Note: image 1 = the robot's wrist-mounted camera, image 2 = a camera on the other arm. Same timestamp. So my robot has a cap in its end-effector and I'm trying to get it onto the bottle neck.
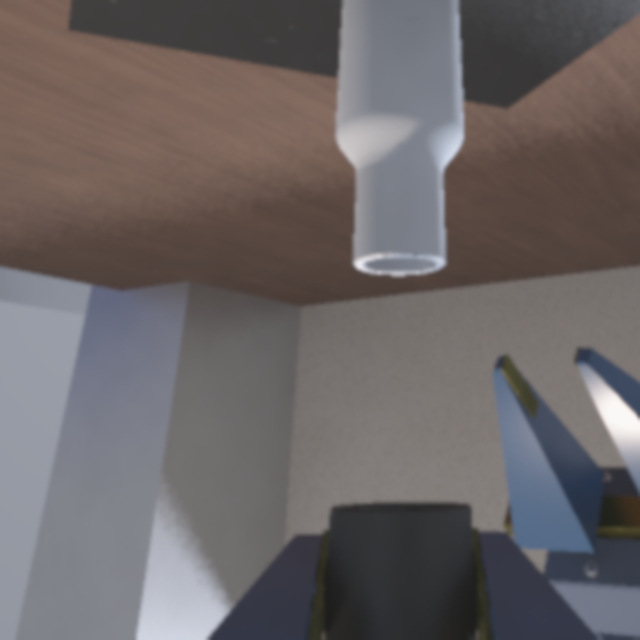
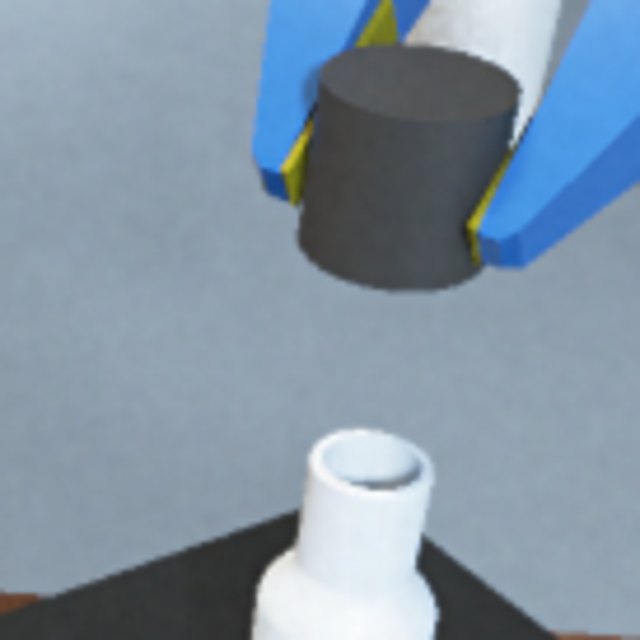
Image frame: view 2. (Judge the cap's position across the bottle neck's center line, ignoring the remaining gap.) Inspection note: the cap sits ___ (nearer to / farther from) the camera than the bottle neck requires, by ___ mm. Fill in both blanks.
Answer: Nearer to, 6.0 mm
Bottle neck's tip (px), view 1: (399, 265)
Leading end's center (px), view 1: (400, 505)
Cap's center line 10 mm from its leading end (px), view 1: (400, 598)
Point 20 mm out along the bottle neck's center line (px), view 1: (398, 415)
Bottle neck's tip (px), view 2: (372, 462)
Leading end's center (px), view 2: (391, 248)
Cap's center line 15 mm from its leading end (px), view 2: (414, 114)
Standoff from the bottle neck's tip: 30.5 mm
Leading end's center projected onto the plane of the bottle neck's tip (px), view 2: (349, 487)
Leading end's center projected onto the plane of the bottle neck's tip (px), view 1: (401, 273)
